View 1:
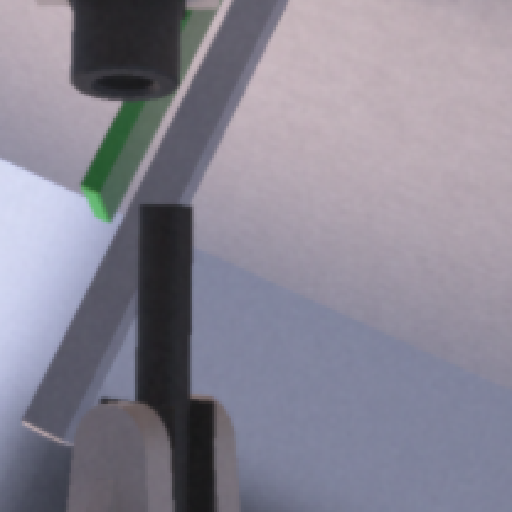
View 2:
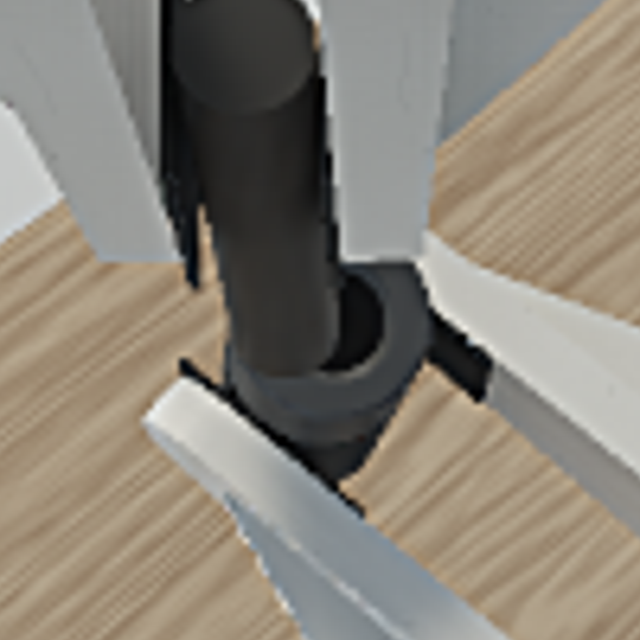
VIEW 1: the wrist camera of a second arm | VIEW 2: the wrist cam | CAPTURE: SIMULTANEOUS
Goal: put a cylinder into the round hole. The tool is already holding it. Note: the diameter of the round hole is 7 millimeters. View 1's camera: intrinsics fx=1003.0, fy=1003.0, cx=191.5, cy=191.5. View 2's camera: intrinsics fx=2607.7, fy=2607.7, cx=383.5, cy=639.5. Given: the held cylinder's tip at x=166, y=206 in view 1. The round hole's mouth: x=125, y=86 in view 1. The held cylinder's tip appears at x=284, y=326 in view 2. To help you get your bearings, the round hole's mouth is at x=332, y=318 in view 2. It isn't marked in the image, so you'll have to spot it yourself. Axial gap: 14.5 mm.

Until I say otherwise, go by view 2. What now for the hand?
Tilt the cylinder's tail end 5° to the right and 5° toward the bottom of the picture, pivoting on its tip. Shift the cylinder 4 mm to the right and 3 mm toward the top of the picture. Then slide it straight in.
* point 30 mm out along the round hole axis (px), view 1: x=119, y=337
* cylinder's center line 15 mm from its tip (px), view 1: x=163, y=333
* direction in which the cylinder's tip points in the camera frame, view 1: [0.02, -1.00, 0.08]
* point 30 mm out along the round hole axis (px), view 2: x=372, y=206
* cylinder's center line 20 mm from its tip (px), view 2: x=268, y=215
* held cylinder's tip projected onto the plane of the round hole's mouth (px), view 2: x=273, y=370
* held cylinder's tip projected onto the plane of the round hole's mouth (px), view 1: x=168, y=88
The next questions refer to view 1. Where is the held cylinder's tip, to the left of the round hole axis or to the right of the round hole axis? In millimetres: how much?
5 mm right
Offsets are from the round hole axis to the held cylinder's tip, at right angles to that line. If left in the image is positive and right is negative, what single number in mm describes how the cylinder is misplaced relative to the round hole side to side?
-5 mm
